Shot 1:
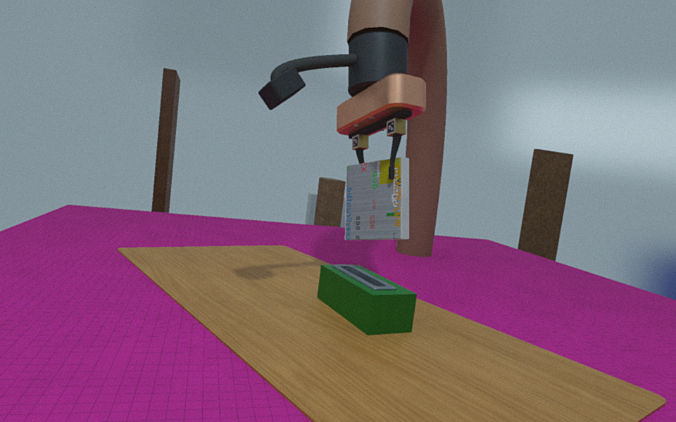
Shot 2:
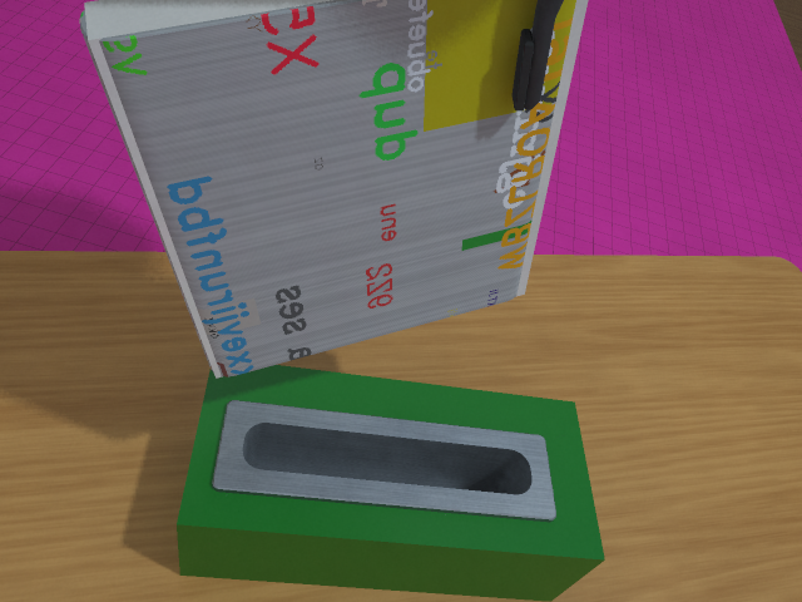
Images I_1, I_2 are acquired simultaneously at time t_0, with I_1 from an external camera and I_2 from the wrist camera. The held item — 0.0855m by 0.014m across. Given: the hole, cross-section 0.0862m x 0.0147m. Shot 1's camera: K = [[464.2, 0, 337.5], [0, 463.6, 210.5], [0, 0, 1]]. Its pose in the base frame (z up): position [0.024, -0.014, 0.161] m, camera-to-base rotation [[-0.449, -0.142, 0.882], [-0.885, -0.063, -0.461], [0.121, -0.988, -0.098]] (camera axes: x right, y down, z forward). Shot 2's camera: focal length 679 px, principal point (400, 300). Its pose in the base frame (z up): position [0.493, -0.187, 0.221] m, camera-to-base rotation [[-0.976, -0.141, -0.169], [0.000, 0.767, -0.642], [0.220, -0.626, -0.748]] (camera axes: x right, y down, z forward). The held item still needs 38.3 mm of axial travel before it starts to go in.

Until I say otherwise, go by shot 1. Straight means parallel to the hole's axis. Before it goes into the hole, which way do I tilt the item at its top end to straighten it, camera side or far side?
Camera side

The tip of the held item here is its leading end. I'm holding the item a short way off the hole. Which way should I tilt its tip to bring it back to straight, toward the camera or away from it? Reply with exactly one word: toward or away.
away

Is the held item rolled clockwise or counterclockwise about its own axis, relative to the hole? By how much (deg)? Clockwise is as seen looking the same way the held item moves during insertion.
counterclockwise, 18.9 degrees

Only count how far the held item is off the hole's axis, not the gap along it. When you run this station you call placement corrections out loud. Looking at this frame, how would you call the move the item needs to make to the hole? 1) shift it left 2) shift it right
1

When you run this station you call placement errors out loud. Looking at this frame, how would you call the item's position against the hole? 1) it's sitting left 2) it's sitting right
2

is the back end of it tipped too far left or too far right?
left

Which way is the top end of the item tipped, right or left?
It's tipped left.

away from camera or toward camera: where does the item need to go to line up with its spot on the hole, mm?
toward camera, 23.5 mm

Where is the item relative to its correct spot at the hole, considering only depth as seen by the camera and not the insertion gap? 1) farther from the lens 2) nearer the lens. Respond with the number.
1

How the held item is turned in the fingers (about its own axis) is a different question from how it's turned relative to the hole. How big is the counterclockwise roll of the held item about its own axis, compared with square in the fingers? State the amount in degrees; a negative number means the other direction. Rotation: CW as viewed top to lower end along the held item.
18.9
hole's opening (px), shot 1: (361, 275)
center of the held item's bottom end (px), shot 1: (375, 239)
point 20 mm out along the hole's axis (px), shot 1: (364, 257)
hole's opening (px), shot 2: (392, 459)
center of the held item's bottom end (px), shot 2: (369, 317)
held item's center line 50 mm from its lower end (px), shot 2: (360, 169)
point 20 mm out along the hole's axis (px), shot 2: (408, 425)
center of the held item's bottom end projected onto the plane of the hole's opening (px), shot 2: (346, 393)
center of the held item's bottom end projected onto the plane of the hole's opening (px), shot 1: (370, 272)

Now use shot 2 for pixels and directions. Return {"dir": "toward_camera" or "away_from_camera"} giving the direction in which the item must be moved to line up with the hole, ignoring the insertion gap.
{"dir": "toward_camera"}

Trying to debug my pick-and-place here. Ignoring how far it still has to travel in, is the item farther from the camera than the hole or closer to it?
Farther

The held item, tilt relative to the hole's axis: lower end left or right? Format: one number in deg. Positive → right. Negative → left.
12.1

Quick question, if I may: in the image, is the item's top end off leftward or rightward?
It is off 12.1° leftward.
